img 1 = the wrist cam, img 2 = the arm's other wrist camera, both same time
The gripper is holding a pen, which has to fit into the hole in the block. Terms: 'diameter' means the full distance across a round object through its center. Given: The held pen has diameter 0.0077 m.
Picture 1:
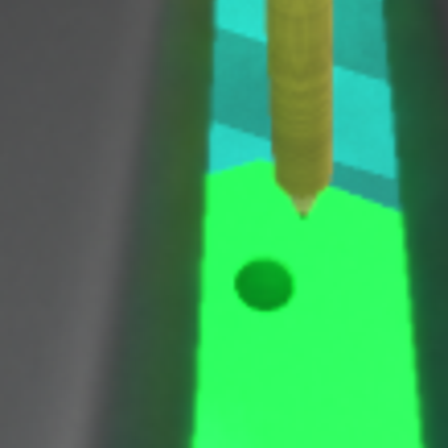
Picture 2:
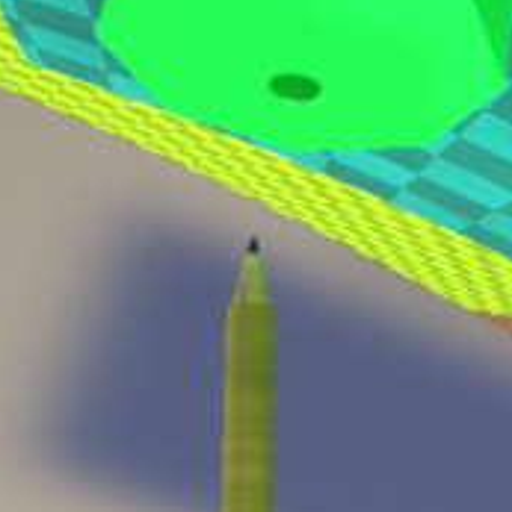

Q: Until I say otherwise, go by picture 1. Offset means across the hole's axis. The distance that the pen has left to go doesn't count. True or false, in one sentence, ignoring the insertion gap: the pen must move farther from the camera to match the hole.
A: True, it must move farther from the camera.
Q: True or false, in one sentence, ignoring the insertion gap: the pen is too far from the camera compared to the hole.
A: False, it is not too far from the camera.
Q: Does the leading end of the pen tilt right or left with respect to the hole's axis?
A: right
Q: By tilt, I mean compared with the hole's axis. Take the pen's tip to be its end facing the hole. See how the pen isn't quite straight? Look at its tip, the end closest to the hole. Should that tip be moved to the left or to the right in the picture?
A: Left
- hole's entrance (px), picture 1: [264, 283]
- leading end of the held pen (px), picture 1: [303, 217]
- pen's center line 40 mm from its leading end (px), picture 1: [300, 60]
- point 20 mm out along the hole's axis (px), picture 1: [280, 228]
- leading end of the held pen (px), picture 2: [253, 237]
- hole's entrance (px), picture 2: [295, 89]
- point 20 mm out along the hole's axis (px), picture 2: [276, 183]
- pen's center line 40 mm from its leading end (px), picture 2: [248, 474]
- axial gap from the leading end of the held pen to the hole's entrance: 33.0 mm
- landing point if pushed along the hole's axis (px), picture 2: [287, 74]
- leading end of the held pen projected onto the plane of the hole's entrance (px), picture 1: [273, 310]
